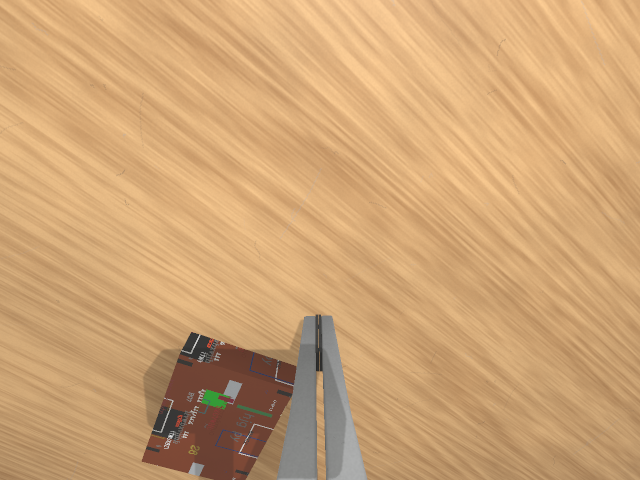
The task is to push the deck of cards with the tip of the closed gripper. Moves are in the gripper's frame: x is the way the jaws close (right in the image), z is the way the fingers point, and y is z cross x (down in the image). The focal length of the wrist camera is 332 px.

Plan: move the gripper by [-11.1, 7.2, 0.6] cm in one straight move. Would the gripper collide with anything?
Yes.

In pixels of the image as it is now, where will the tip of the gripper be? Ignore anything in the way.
[133, 421]

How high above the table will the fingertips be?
0.4 cm
